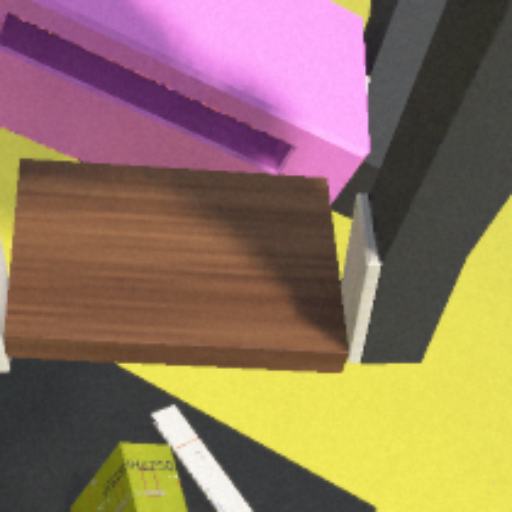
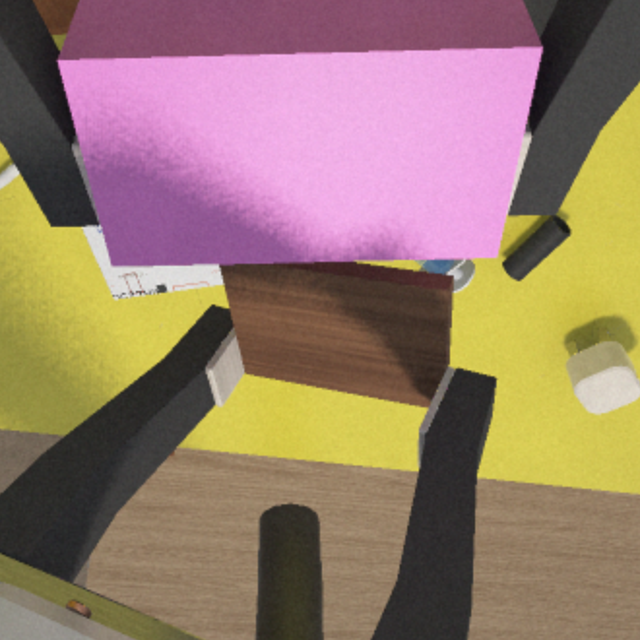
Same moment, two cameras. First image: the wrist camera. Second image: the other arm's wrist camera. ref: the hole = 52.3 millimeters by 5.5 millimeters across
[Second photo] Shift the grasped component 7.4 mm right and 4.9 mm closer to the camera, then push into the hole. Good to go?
Not yet. That move goes the wrong way. Tilt the grasped component's rear end 5 deg left, pivoting on its leading end. Twist it 20 deg clockwise, as seen from its rear end. Move the grasped component 7.4 mm left and 4.9 mm closer to the camera. Then push it straight in.
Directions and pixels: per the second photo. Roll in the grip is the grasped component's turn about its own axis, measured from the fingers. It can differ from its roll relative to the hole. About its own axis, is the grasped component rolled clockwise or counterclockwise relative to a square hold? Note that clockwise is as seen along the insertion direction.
clockwise
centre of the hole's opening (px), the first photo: (150, 98)
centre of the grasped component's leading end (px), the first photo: (173, 179)
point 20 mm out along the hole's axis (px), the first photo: (140, 175)
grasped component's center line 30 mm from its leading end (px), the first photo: (176, 311)
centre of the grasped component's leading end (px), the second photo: (331, 266)
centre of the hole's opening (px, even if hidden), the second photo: (295, 240)
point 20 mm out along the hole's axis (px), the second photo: (298, 313)
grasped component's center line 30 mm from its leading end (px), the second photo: (341, 361)
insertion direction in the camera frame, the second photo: [-0.02, -0.64, -0.77]
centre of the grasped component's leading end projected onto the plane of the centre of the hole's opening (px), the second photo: (332, 224)
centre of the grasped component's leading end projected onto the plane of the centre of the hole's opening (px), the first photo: (177, 139)
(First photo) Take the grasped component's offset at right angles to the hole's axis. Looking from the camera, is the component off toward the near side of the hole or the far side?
Far side
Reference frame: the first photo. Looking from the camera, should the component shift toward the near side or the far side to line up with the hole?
Near side
